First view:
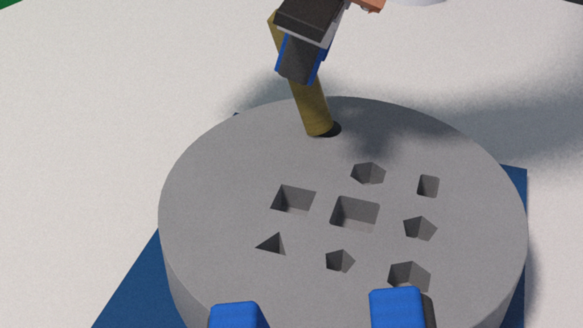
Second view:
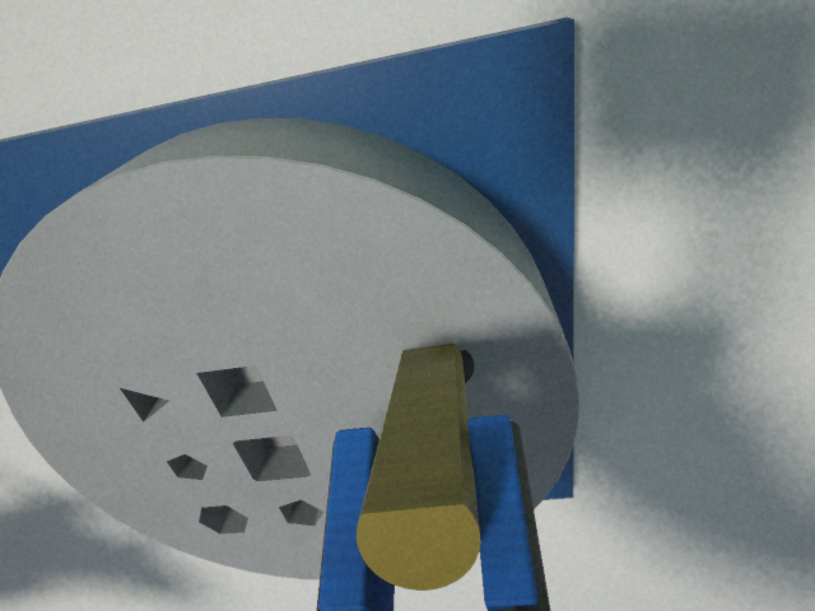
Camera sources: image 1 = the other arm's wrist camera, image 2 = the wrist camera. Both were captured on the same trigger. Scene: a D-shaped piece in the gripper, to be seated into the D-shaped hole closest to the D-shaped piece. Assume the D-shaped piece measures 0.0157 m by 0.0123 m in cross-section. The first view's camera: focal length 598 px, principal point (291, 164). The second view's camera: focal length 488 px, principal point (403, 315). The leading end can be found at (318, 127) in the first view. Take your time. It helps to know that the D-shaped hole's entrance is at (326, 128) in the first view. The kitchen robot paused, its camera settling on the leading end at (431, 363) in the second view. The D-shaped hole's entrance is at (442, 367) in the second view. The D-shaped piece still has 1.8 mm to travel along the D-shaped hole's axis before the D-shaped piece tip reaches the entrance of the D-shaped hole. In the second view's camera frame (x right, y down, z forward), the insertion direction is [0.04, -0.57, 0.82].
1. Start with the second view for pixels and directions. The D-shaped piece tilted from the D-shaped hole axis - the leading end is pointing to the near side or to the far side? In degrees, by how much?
19.6 deg to the far side
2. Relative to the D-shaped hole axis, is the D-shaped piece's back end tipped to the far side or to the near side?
near side
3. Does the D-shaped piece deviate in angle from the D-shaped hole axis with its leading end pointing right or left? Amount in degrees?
1.5 deg right
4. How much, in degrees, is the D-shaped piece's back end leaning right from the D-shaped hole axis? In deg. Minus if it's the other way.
-1.5
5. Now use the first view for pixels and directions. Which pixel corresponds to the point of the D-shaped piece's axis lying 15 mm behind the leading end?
(310, 102)
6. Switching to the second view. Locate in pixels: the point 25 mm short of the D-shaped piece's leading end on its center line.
(427, 407)
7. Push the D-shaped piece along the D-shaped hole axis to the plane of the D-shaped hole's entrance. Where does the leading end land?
(431, 358)
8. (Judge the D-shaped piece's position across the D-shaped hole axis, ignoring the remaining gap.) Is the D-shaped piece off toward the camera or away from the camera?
toward the camera
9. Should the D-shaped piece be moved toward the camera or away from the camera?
away from the camera
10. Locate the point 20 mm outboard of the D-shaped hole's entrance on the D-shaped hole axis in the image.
(445, 426)
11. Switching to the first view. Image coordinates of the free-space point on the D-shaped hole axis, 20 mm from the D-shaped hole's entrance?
(327, 95)
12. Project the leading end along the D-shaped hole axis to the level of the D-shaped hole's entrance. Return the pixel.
(318, 129)
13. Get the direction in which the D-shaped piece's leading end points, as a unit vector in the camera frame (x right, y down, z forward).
[0.31, 0.80, 0.52]
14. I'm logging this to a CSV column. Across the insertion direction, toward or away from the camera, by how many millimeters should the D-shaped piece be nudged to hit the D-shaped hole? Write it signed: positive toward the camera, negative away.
-2
